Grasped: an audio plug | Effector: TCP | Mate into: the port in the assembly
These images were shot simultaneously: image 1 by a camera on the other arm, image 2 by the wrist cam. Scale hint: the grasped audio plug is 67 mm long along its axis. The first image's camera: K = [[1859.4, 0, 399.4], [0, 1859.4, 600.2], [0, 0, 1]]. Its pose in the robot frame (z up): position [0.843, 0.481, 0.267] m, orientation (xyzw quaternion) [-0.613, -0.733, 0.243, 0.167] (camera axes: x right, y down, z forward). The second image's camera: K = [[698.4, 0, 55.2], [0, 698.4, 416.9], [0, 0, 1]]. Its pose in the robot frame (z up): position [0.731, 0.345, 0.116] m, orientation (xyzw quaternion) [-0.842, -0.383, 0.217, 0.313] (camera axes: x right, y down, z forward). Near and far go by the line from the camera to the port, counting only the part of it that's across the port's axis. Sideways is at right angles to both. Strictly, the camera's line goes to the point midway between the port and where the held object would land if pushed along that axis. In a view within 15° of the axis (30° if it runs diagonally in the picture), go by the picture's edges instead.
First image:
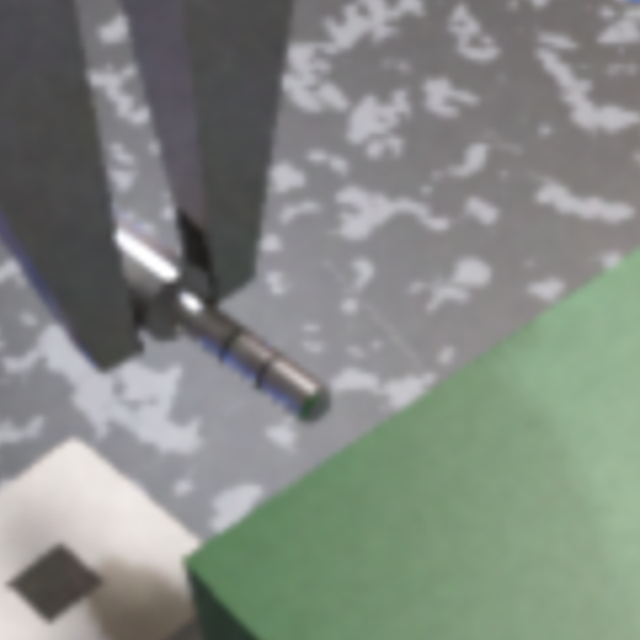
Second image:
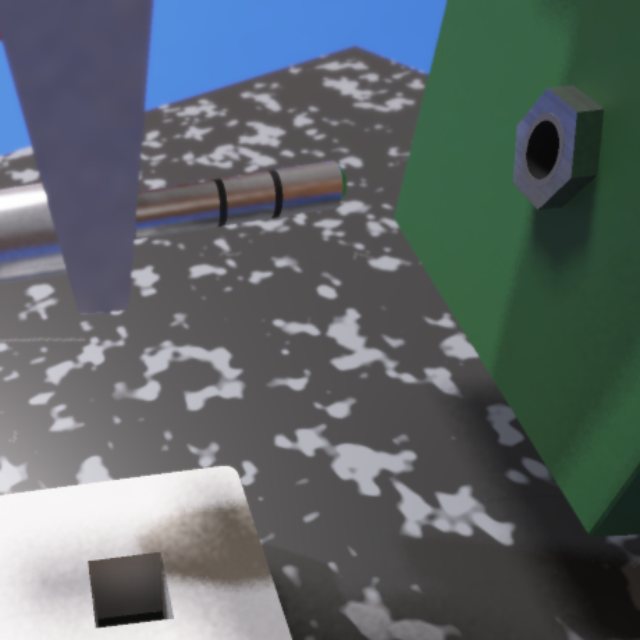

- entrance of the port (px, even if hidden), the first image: (400, 505)
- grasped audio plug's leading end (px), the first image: (320, 409)
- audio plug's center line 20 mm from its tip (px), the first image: (224, 339)
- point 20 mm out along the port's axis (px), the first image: (308, 419)
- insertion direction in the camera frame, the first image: [0.64, 0.62, -0.46]
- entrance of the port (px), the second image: (542, 150)
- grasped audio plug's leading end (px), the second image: (340, 183)
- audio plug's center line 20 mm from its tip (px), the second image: (196, 206)
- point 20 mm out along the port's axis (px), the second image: (378, 168)
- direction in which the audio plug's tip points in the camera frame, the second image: [0.99, -0.15, -0.03]
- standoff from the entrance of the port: 23 mm
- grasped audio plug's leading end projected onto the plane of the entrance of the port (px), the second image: (517, 164)
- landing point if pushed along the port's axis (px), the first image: (425, 506)
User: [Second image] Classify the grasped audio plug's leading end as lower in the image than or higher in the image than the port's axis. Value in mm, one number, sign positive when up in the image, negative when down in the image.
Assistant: -1
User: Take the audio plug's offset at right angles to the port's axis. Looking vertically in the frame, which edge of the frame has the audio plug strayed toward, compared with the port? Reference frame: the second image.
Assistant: The bottom edge
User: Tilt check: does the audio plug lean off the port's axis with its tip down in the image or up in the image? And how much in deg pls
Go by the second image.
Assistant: 3 degrees up
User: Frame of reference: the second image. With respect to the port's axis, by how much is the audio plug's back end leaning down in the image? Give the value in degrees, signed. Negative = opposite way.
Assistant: 3
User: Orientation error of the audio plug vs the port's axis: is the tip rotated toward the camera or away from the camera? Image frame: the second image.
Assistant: away
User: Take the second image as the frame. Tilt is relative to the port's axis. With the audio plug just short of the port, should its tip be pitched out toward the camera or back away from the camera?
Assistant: Out toward the camera
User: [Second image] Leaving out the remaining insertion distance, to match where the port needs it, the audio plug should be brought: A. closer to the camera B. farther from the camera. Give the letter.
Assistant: A
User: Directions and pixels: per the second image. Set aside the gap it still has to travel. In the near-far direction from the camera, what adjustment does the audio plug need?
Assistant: Move it nearer the camera.
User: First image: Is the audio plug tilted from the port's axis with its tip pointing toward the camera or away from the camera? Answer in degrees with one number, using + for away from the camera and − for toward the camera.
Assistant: 3
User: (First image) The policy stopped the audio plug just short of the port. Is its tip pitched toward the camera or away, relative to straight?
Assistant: Its tip is pitched away from the camera.
